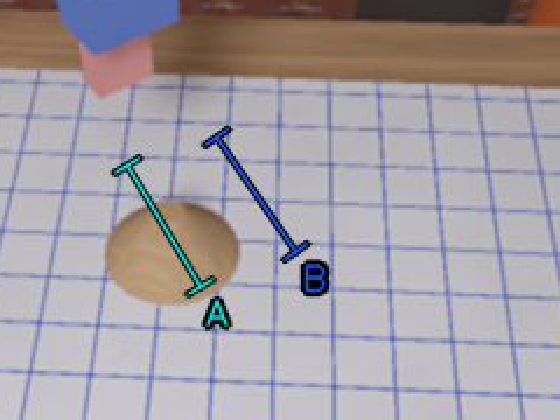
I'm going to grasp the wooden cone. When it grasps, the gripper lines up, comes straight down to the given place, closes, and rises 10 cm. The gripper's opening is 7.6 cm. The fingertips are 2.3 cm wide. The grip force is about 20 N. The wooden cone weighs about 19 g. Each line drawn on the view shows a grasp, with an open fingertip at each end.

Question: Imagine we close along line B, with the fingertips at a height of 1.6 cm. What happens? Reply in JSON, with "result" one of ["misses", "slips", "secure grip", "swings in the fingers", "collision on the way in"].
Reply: {"result": "misses"}
